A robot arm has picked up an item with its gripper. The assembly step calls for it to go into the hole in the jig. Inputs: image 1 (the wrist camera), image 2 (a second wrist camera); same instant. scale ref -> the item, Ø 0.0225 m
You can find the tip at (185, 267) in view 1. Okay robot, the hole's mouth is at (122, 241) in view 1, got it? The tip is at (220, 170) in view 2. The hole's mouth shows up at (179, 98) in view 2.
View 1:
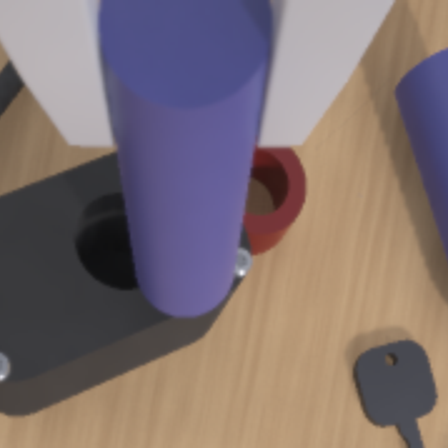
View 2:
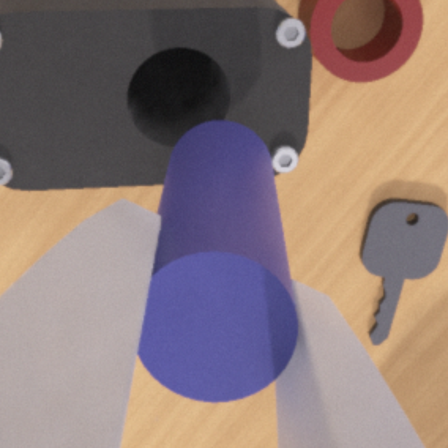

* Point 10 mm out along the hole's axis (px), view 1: (127, 221)
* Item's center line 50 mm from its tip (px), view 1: (185, 131)
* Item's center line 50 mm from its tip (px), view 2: (217, 262)
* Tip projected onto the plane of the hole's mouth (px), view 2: (214, 155)
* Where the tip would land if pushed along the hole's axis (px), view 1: (178, 283)
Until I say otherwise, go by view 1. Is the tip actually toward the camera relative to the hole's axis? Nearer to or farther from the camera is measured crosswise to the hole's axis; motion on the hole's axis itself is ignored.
Yes
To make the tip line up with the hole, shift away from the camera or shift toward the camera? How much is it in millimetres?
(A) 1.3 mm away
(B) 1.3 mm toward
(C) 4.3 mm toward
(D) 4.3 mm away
D
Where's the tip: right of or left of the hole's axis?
Right
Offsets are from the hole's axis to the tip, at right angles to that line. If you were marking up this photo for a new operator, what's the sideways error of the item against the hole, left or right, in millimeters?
Right, 15.4 mm
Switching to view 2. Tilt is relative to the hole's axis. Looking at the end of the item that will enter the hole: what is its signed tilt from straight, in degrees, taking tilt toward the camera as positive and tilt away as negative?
-8°
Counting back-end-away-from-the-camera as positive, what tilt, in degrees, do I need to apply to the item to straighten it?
8 degrees
